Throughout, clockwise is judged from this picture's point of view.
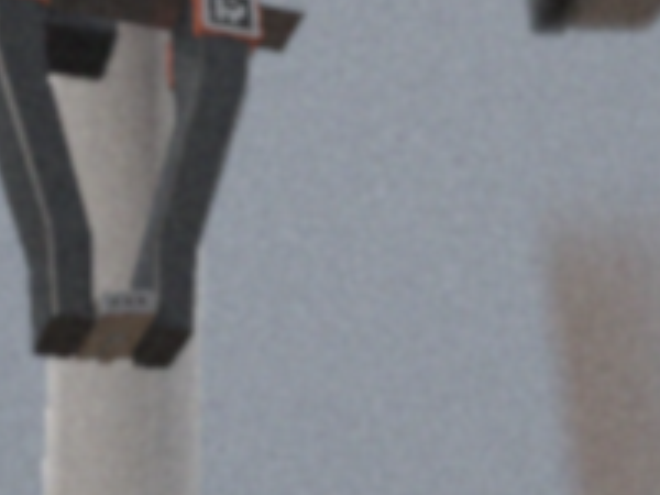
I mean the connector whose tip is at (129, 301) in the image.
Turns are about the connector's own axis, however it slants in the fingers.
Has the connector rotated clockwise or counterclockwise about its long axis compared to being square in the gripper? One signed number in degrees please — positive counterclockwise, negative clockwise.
9
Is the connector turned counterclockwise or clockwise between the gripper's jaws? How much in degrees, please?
9° counterclockwise
